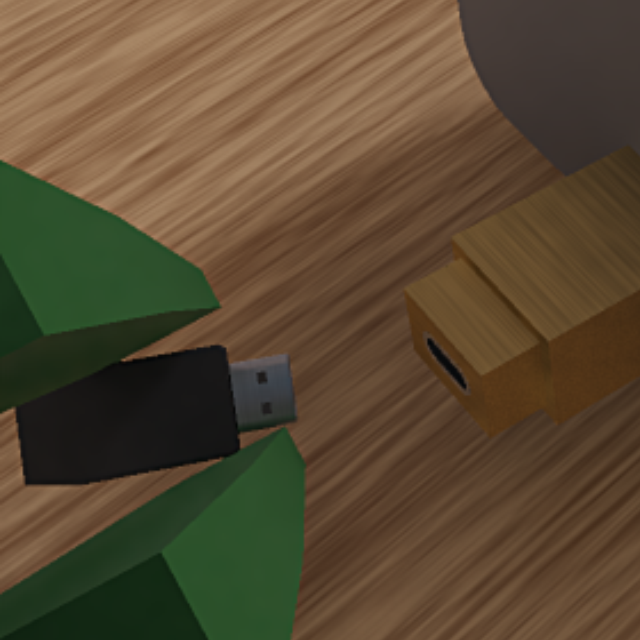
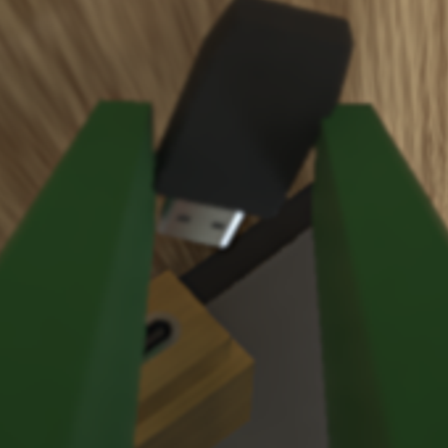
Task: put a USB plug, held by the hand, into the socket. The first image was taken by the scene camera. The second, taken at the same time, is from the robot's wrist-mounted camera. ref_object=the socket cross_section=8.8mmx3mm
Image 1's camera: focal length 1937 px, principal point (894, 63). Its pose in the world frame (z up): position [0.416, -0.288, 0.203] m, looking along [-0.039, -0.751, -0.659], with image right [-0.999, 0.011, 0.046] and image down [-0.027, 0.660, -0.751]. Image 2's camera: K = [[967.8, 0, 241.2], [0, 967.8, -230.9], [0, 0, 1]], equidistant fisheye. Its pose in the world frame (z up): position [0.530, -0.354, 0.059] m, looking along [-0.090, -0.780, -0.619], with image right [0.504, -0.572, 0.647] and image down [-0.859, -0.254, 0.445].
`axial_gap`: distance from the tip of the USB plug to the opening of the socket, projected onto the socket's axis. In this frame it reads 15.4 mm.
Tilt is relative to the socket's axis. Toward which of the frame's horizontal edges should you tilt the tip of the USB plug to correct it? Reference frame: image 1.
Toward the top edge
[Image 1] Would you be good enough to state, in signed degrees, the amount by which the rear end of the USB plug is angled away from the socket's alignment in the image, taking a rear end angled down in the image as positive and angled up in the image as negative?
-19°
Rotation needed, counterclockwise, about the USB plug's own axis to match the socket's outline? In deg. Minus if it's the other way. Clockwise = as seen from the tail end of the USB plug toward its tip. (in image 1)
41
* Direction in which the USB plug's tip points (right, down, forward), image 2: [-0.33, 0.88, 0.34]
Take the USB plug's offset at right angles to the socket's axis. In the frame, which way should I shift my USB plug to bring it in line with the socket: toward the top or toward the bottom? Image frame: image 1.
bottom
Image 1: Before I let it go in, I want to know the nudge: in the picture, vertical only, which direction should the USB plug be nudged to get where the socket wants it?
Down
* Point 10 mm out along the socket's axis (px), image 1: (372, 404)
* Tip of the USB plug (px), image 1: (293, 387)
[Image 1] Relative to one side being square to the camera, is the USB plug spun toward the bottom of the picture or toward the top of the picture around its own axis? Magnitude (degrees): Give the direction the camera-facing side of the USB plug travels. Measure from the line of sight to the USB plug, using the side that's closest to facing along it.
1 degree up
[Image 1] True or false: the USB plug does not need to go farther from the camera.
True
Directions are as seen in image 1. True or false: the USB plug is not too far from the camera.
False
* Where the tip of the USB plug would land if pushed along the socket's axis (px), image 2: (194, 290)
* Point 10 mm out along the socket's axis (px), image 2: (132, 311)
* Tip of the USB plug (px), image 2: (191, 232)
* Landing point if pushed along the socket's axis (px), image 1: (407, 325)
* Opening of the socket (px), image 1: (446, 363)
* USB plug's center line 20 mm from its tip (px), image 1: (114, 420)
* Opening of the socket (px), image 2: (139, 343)
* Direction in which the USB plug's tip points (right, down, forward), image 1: [0.95, -0.14, 0.28]
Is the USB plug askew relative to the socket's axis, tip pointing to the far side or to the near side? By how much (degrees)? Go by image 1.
14 degrees to the near side
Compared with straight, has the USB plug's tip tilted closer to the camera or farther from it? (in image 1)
Closer to the camera.
